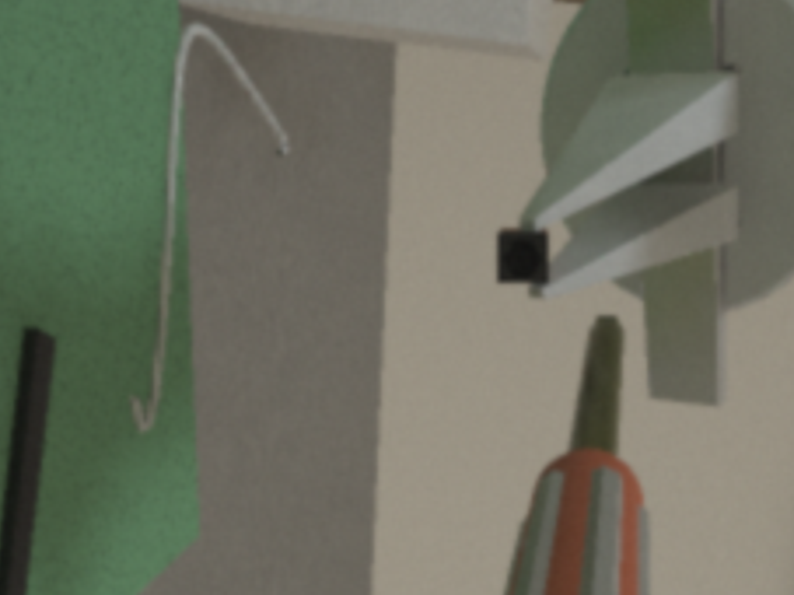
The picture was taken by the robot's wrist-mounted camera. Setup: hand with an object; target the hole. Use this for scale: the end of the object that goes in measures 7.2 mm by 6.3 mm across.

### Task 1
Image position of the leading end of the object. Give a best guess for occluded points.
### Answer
(606, 330)

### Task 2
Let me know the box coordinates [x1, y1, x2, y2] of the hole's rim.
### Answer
[504, 240, 541, 276]

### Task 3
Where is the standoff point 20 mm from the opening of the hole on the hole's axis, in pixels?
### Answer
(521, 266)

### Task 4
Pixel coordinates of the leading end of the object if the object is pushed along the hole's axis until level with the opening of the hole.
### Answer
(606, 330)

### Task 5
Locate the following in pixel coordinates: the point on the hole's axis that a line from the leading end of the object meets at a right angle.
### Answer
(522, 258)

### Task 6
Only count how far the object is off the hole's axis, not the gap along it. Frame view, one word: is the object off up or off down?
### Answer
down

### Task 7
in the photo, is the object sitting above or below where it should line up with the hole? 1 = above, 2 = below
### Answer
2

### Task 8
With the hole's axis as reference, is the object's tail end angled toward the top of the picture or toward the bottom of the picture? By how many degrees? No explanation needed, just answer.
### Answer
7° down

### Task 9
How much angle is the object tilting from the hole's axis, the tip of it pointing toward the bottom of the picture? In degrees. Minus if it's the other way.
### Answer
-7

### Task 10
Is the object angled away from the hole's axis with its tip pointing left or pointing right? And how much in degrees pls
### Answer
5° right

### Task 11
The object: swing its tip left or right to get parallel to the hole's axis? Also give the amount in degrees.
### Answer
5° left

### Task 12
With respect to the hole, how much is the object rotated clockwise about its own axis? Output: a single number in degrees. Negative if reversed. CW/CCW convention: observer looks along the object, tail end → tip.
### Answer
-1

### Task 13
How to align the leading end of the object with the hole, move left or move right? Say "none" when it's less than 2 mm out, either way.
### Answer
left

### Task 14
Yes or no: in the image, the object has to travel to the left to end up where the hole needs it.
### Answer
Yes

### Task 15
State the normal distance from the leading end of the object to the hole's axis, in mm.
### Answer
21.4
